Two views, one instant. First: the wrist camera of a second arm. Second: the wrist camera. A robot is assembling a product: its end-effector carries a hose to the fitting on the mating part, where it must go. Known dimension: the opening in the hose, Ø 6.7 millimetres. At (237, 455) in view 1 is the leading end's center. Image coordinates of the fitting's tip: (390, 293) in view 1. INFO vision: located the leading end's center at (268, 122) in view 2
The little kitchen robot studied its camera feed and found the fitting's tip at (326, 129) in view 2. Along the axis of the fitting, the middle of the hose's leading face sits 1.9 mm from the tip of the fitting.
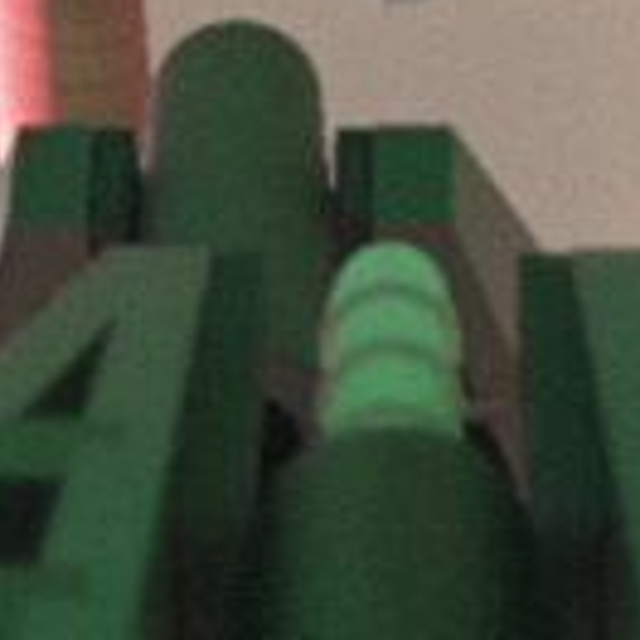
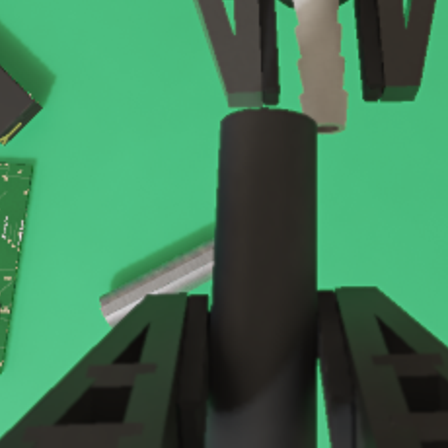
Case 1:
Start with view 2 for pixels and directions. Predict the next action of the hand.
Swing the hose's rear end 3.9 degrees to the right, pivoting on its leading end. Shift the hose 6.8 mm to the right and 9.8 mm away from the viewer. Then slide it straight on.
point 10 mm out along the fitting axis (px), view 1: (390, 189)
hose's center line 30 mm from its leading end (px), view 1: (236, 164)
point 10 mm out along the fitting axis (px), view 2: (332, 209)
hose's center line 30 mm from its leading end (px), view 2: (261, 411)
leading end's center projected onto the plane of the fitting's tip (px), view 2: (267, 106)
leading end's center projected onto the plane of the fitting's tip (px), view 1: (234, 479)
